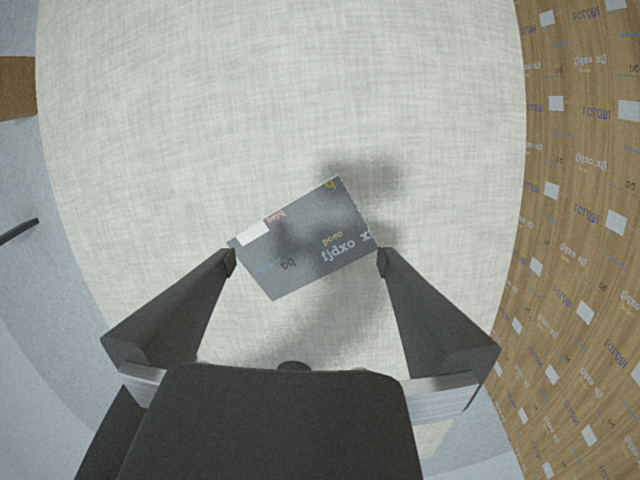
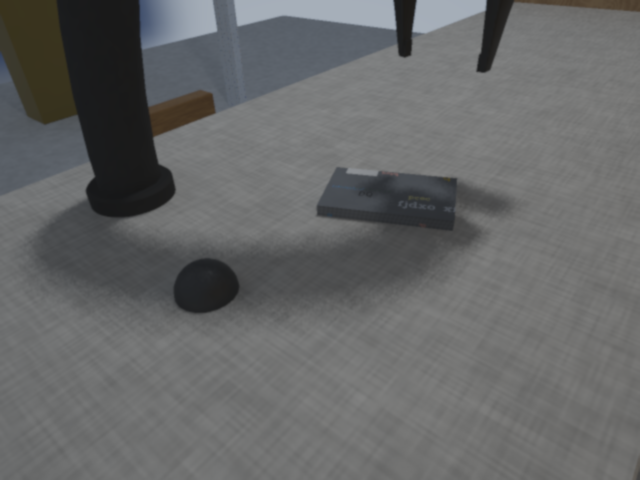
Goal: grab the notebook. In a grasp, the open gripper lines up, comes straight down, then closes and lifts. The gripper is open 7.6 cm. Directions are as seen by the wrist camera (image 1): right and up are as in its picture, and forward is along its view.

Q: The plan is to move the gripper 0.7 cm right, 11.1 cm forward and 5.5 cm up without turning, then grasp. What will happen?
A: It slips out as the fingers close.
